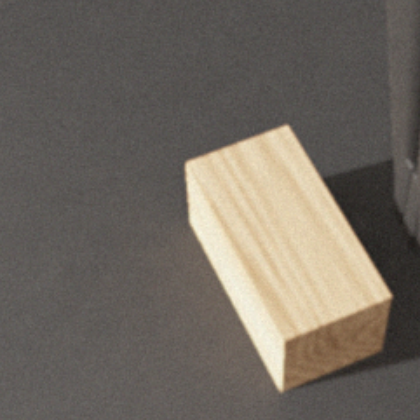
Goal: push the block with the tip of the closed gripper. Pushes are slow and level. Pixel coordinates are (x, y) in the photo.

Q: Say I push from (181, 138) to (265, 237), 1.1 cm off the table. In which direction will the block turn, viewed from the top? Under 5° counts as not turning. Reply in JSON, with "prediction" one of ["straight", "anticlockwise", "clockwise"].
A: {"prediction": "straight"}
